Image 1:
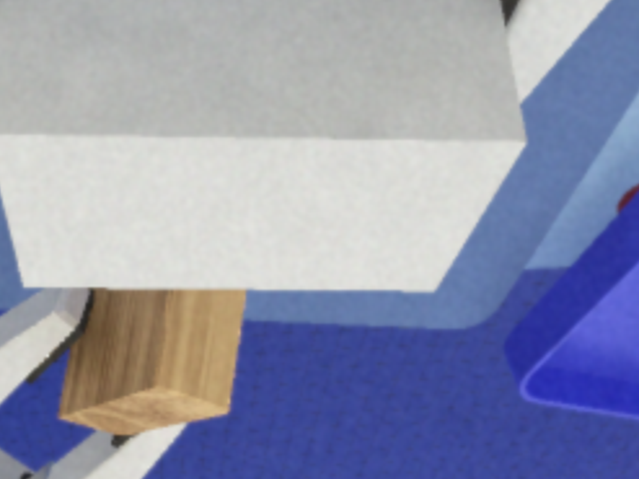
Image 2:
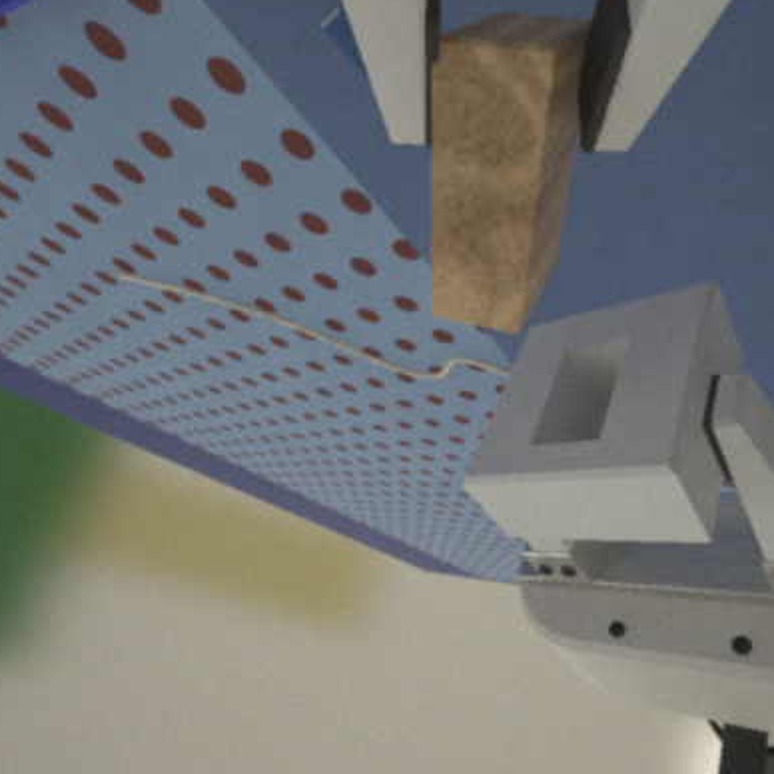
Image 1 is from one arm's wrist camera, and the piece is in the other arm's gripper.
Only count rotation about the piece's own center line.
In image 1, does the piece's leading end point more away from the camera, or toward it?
toward

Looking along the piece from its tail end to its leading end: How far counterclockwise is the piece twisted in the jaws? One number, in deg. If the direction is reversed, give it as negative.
-20

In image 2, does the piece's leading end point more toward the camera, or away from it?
away

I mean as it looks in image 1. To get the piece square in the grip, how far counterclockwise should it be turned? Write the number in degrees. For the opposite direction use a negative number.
-20
